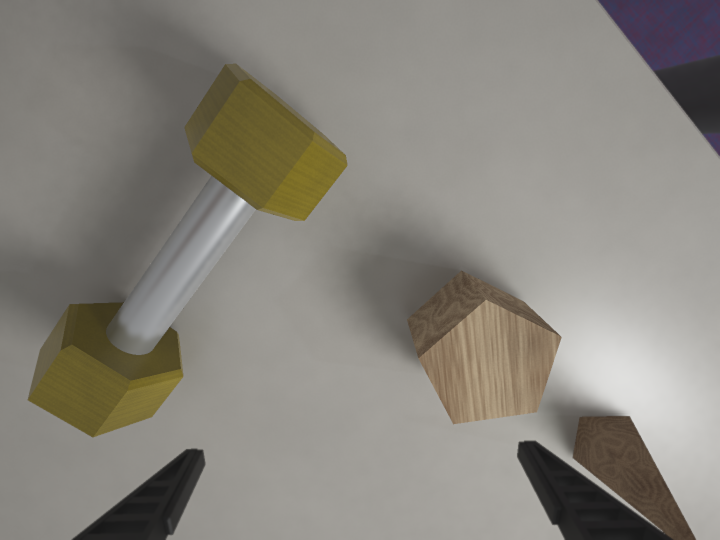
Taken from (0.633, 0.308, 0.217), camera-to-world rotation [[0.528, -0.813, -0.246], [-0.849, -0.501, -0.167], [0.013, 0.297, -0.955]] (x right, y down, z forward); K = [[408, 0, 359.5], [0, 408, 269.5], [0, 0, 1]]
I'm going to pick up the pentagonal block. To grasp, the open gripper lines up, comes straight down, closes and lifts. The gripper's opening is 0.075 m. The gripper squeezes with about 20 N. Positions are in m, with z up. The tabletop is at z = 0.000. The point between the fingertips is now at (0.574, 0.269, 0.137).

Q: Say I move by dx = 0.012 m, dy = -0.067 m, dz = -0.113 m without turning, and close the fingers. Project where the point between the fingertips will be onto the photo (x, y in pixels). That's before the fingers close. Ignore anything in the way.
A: (479, 334)

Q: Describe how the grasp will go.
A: It's held firmly, and lifts cleanly.

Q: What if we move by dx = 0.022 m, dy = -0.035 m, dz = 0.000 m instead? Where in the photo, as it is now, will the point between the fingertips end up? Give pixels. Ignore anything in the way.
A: (531, 451)

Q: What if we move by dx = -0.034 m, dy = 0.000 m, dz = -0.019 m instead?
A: (301, 485)

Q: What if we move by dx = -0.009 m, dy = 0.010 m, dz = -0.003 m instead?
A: (308, 449)
